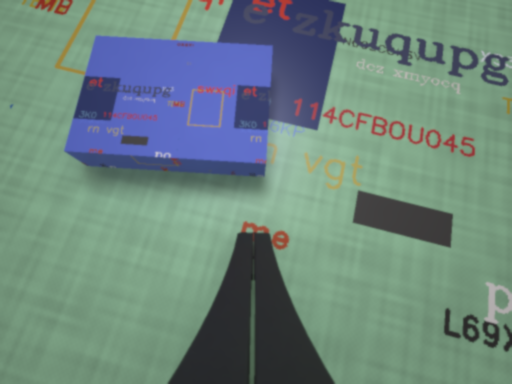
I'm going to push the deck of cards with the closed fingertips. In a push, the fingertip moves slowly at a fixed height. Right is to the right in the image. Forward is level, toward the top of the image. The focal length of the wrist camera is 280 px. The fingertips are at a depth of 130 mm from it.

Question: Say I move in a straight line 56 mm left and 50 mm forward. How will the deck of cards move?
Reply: It slides, and turns clockwise by about 20° (seen from above).

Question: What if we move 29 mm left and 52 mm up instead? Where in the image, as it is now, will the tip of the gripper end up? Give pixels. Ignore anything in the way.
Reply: (151, 210)

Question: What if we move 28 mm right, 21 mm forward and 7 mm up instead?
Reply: (315, 187)

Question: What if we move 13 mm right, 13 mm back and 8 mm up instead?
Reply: (283, 263)

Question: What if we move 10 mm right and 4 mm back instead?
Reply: (275, 243)
